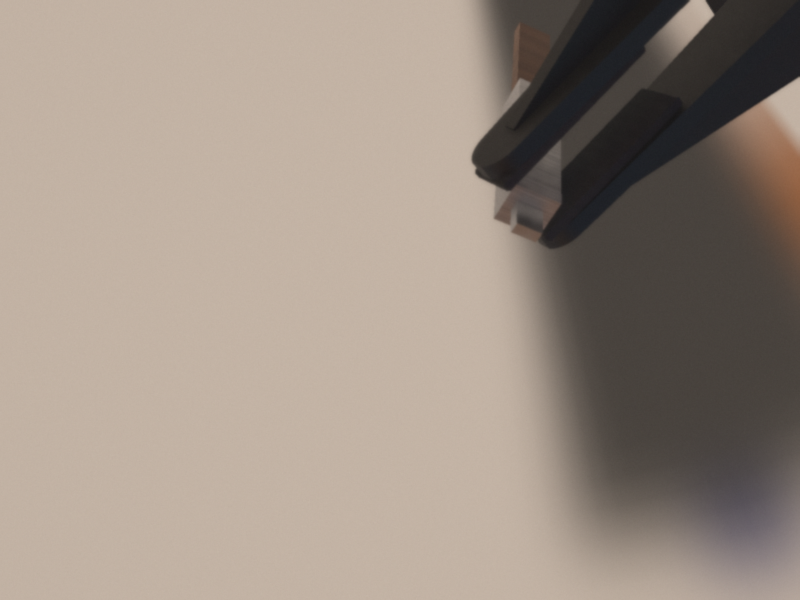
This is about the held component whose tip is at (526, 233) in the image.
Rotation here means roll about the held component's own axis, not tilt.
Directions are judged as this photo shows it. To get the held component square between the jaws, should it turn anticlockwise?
No
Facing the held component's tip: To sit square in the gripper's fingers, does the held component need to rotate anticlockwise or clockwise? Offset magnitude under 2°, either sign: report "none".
Clockwise
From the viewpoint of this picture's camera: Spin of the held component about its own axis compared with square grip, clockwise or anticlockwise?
Anticlockwise
